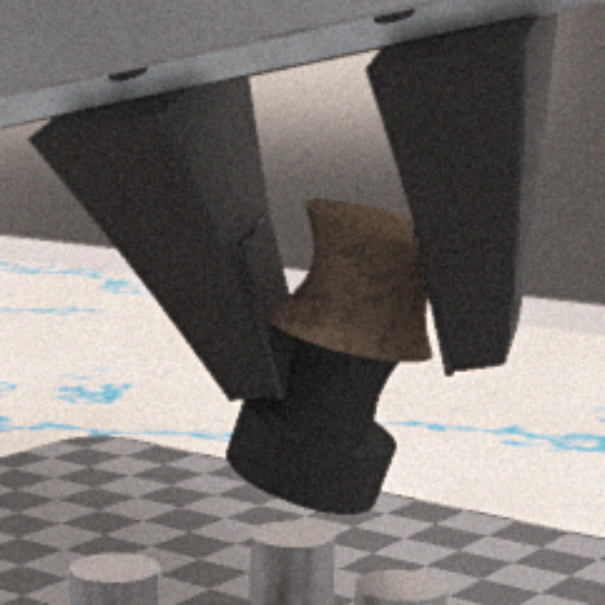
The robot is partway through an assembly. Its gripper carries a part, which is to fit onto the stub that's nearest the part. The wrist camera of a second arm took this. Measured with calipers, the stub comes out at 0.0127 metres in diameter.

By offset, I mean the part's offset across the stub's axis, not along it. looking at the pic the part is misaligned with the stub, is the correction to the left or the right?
to the left
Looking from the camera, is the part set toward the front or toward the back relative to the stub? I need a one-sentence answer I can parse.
It is set toward the front.
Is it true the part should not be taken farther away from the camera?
No
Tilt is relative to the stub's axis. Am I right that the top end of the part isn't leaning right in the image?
No
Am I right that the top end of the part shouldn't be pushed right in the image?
Yes
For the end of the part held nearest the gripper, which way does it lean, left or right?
right
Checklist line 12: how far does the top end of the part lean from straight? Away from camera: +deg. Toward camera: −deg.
-5°
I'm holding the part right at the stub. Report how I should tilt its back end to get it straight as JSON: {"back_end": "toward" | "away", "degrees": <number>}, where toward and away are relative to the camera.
{"back_end": "away", "degrees": 5}
